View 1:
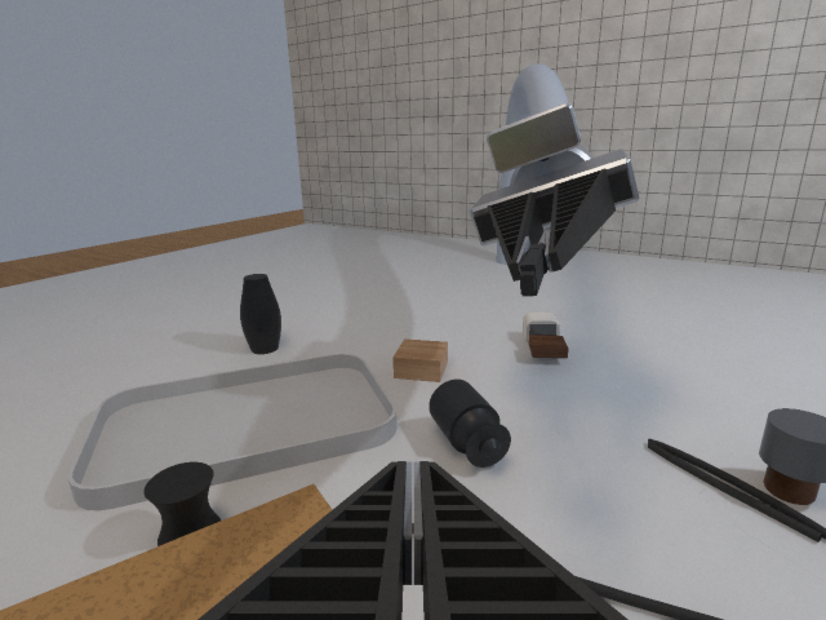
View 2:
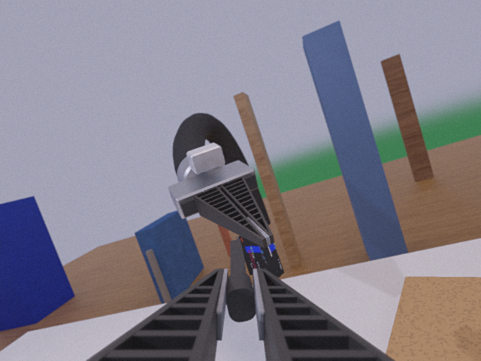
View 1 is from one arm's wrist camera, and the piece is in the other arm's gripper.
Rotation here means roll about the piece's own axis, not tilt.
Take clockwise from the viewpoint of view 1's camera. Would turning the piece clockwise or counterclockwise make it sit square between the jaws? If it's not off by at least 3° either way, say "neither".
Counterclockwise
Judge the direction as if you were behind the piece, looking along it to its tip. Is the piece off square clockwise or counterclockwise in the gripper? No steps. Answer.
Counterclockwise
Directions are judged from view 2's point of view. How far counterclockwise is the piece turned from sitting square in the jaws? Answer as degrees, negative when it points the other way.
12
